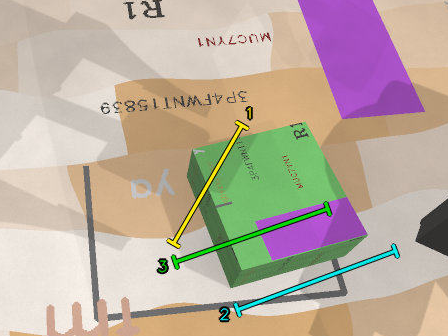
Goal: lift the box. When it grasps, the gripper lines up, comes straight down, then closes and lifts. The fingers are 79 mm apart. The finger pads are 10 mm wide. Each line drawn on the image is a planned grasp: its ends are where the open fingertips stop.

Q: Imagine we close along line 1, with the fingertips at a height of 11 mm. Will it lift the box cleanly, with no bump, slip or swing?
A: No.
